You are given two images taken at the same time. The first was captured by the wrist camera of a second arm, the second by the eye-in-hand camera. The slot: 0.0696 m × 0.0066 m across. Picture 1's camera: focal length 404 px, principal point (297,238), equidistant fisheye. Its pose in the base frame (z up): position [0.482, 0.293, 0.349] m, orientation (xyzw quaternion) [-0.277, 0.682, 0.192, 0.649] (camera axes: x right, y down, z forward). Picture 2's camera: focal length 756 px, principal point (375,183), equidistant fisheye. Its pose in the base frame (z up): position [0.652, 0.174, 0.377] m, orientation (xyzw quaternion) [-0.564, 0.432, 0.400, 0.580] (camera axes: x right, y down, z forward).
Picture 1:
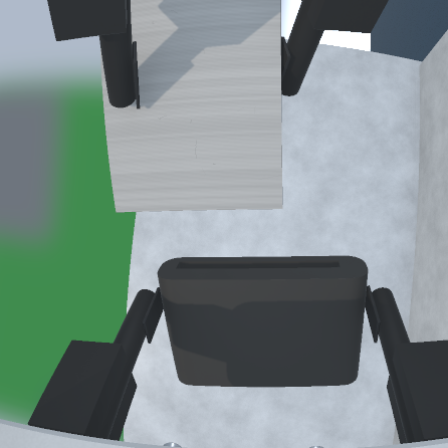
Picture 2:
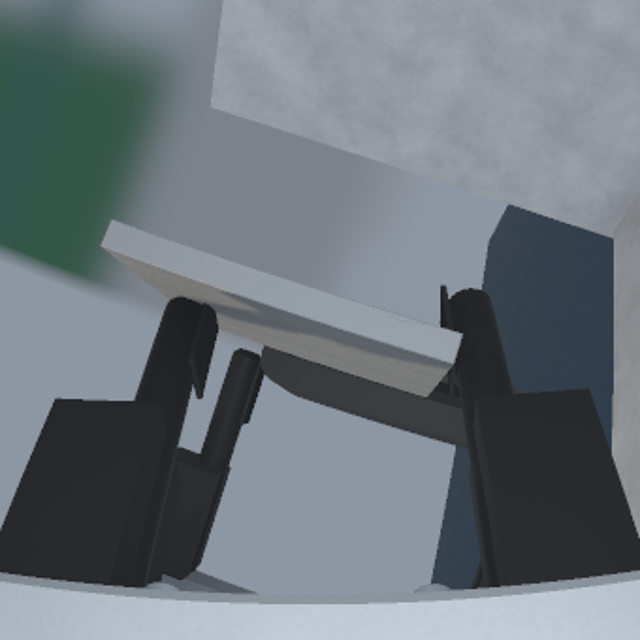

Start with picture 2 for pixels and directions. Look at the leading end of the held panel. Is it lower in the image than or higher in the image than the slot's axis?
Higher
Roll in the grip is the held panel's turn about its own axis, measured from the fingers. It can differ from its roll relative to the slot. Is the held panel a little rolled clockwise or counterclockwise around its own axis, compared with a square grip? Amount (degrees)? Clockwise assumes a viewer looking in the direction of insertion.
Clockwise, 19.7°
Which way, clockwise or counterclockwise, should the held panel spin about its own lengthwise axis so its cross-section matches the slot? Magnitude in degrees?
Counterclockwise, 0.3°
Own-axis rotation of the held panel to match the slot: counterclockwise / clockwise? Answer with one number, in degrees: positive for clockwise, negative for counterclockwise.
-0.3
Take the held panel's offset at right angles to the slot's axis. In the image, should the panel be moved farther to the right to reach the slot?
Yes
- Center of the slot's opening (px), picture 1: (257,264)
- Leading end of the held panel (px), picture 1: (196,208)
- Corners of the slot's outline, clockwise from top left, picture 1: (179,261), (338,260), (340,267), (175,268)
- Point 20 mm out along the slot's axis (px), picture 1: (255,220)
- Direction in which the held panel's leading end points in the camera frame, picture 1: [0.00, 0.92, 0.38]
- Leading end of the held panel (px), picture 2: (313,351)
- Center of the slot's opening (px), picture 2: (392,377)
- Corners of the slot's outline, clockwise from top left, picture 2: (292,335), (500,398), (494,418), (285,354)
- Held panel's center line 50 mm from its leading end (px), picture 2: (293,322)
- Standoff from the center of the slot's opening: 26.3 mm
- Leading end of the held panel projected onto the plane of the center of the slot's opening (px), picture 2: (321,362)
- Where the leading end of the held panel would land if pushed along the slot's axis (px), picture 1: (202,267)
